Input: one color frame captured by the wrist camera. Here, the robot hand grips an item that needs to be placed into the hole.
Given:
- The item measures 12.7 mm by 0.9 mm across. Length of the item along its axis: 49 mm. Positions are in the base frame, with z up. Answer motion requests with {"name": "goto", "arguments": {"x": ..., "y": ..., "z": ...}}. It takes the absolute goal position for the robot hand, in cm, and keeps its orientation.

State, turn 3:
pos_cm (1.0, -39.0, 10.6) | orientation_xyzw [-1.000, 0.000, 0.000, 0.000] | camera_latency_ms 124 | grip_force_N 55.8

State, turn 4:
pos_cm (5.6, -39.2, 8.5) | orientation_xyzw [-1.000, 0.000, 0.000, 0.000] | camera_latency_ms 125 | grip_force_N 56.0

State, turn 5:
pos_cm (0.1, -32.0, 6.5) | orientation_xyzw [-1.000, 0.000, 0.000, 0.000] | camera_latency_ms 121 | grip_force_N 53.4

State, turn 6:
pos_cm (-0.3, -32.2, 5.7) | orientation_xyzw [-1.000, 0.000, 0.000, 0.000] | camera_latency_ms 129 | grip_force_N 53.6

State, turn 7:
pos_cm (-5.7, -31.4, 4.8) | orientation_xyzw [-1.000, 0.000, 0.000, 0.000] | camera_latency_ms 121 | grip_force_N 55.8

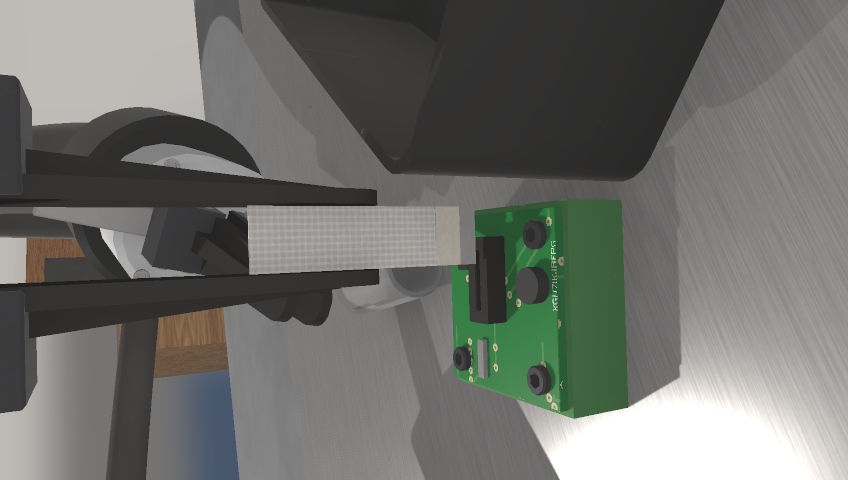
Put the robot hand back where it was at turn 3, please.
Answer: {"name": "goto", "arguments": {"x": 1.0, "y": -39.0, "z": 10.6}}
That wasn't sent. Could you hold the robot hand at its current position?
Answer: {"name": "goto", "arguments": {"x": -5.7, "y": -31.4, "z": 4.8}}
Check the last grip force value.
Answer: 55.8 N
